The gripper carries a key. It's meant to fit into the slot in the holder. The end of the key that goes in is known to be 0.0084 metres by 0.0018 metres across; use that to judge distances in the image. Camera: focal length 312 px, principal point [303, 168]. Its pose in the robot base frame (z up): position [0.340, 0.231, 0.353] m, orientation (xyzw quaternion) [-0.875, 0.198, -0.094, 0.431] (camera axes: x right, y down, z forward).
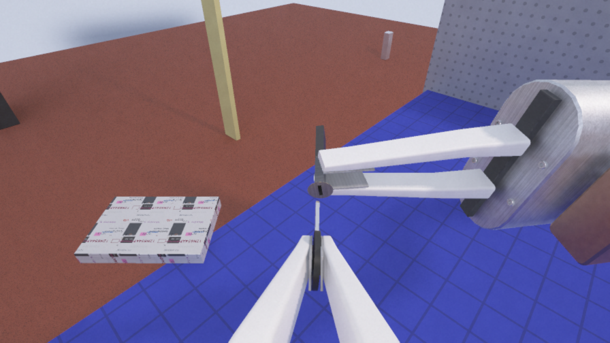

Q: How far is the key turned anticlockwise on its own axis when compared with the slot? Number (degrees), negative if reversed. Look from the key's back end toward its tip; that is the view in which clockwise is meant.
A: -12

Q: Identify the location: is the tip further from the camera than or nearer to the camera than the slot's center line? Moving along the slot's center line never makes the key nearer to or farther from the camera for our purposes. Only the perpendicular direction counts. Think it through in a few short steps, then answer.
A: Tip at [317, 202], slot at [320, 190]
Gap along the axis ≈ 7.5 mm
Pushed straight in, it lands at [317, 191]
Its miss has a component of 1.6 px further from the camera
Scale that way ≈ 1.13 px/mm
Offset = 1.6 / 1.13 = 1.4 mm
=> further

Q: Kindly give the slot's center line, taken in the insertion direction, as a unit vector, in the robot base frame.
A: [0.46, 0.87, 0.15]

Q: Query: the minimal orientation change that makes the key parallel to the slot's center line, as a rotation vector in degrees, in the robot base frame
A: [-2, 1, 0]

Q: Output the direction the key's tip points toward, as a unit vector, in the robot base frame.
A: [0.47, 0.86, 0.19]

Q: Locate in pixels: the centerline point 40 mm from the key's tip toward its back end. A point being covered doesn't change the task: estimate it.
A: [315, 273]

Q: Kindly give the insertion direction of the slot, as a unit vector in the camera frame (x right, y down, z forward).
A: [0.05, -0.73, 0.69]

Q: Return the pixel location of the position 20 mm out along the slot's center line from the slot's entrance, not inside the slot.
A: [319, 220]

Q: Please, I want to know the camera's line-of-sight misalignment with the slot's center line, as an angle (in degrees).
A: 50 degrees

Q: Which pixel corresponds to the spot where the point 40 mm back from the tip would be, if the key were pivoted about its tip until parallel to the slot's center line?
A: [316, 272]
